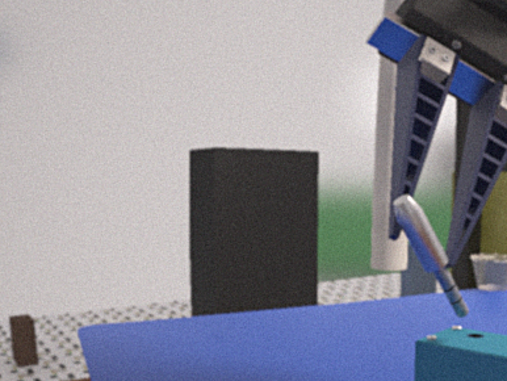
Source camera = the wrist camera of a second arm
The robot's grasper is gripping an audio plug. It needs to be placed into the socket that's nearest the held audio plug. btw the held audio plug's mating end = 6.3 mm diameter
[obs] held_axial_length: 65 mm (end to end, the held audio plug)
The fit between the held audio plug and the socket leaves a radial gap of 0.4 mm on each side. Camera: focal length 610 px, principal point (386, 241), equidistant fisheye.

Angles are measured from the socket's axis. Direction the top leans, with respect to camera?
Toward the camera.
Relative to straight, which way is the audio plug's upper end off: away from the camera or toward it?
Its upper end is off toward the camera.
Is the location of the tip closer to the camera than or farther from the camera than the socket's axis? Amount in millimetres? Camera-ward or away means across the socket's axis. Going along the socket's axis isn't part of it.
Can't tell exactly from this view: somewhere between 7.0 mm closer and 4.0 mm farther. I'd look again from closer, or from another side.
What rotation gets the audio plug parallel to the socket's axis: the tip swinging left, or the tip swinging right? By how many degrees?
25 degrees left
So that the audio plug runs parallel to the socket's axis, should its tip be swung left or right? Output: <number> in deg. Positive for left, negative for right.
25
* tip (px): (463, 314)
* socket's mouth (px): (475, 335)
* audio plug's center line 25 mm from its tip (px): (441, 273)
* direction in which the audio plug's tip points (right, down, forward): [0.46, 0.80, 0.38]
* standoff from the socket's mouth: 11.4 mm
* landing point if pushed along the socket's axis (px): (462, 338)
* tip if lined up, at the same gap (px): (476, 312)
